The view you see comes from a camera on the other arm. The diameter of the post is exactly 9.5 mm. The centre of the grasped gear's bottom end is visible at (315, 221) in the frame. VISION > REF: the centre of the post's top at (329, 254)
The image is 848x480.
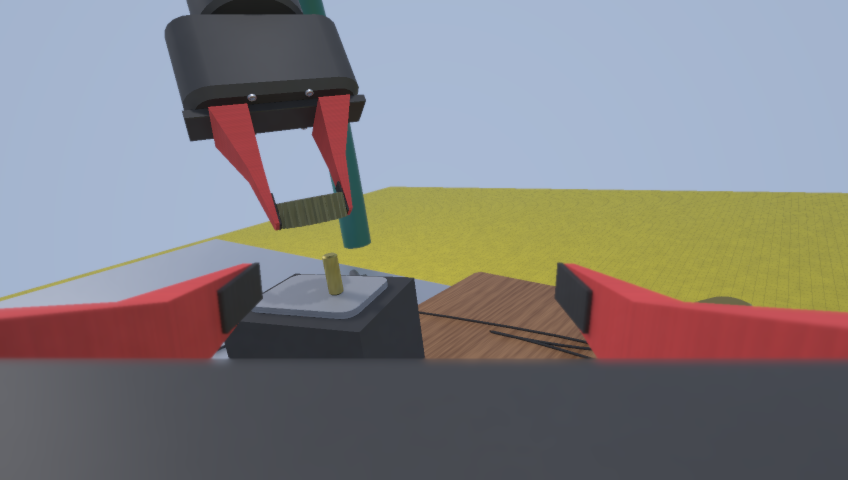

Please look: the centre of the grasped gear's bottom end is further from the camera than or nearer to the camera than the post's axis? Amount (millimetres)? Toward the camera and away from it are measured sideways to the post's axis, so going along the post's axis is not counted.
Can't tell exactly from this view: probably between 4.0 mm nearer and 6.0 mm further. I'd look again from closer, or from another side.

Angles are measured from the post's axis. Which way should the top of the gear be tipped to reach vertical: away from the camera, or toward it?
toward

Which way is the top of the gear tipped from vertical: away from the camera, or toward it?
away

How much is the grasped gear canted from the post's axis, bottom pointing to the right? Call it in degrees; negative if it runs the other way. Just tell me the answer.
1
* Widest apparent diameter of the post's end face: 12 px
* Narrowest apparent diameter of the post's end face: 3 px
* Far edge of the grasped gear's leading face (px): (315, 219)
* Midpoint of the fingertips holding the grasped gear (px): (314, 219)
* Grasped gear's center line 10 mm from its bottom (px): (311, 205)
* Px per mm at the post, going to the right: 1.6
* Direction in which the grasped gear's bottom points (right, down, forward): [0.18, 0.97, 0.16]
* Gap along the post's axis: 22.3 mm
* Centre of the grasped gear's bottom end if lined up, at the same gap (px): (322, 220)
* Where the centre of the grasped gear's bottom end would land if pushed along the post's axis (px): (321, 256)
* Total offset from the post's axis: 4.7 mm
